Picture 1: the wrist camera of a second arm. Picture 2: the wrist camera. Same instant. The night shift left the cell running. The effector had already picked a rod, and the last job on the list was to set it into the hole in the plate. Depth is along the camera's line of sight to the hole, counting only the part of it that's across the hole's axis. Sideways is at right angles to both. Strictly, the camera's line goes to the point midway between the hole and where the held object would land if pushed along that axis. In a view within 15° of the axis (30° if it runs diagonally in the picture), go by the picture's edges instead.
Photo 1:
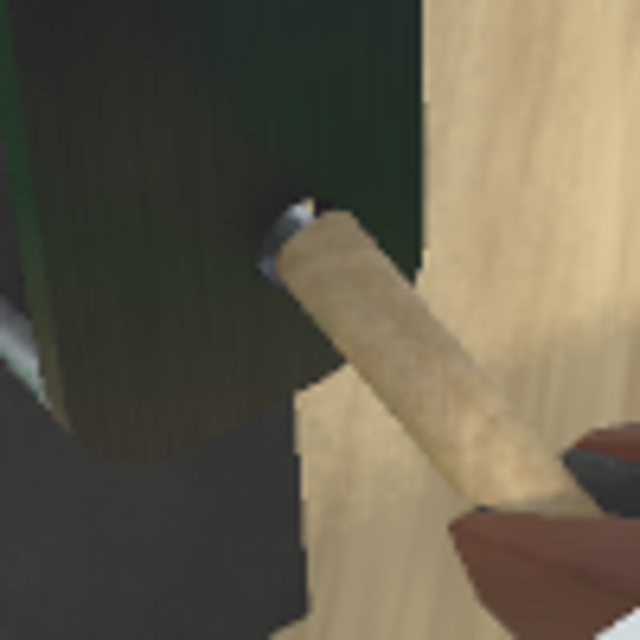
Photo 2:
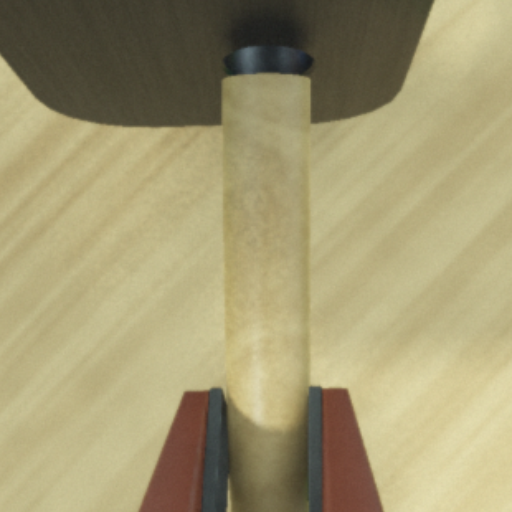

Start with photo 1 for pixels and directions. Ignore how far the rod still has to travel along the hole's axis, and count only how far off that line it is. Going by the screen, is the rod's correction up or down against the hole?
The correction is down on the screen.
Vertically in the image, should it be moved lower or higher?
Lower
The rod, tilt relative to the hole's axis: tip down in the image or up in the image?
Up
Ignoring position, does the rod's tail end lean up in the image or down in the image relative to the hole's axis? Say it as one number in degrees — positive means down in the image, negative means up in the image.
+8
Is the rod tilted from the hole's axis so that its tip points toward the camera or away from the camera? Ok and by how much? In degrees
Toward, 13 degrees
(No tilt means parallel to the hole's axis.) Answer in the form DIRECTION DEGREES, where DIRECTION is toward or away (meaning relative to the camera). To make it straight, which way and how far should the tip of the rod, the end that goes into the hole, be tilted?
away 13
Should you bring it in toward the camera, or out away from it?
Out away from it
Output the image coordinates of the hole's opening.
(301, 244)
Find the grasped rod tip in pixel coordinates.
(314, 244)
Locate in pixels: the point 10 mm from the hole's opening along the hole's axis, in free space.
(355, 292)
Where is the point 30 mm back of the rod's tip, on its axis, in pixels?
(480, 444)
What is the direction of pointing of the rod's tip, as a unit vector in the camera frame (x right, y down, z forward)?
[-0.58, -0.63, 0.51]
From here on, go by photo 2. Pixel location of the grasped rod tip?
(266, 79)
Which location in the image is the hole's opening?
(268, 65)
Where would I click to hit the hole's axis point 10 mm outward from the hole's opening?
(267, 142)
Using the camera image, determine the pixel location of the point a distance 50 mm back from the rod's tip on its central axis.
(269, 486)
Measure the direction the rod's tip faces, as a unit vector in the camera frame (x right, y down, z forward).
[0.00, -0.97, -0.24]
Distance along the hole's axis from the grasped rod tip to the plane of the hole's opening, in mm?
2.7 mm
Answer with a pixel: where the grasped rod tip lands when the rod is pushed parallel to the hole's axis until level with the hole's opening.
(266, 59)
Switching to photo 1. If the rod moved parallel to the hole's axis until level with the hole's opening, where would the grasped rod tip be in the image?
(299, 231)
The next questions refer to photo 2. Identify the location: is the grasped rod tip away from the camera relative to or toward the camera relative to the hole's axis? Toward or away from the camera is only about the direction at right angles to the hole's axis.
Toward
